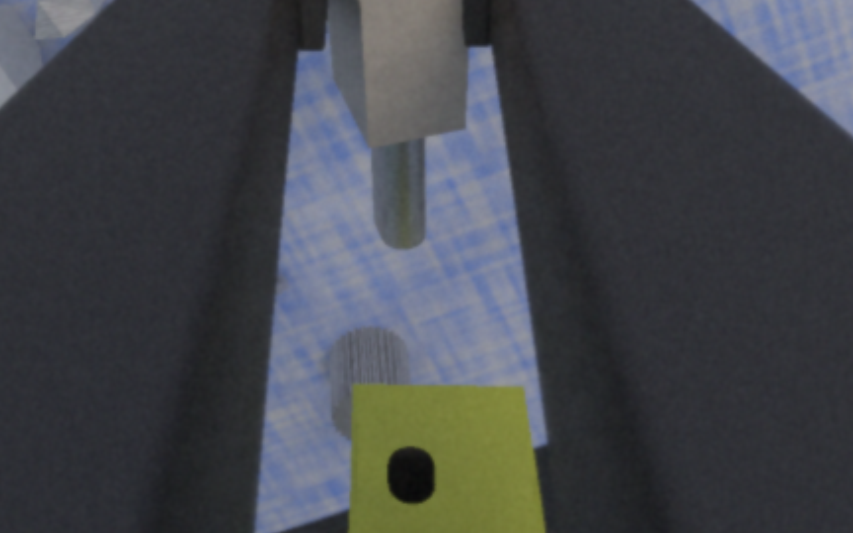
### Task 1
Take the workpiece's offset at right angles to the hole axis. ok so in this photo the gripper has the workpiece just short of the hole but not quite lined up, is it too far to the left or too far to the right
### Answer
too far to the left
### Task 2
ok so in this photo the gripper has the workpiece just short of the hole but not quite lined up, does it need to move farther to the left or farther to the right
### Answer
farther to the right
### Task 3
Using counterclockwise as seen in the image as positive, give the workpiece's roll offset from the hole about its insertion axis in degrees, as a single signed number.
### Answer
16.9
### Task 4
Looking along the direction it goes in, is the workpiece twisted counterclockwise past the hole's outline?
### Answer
Yes.
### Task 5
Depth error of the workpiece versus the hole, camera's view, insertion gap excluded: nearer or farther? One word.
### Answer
farther
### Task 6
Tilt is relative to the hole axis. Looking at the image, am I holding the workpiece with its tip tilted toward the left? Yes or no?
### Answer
No
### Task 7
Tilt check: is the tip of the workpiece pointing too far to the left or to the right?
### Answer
right
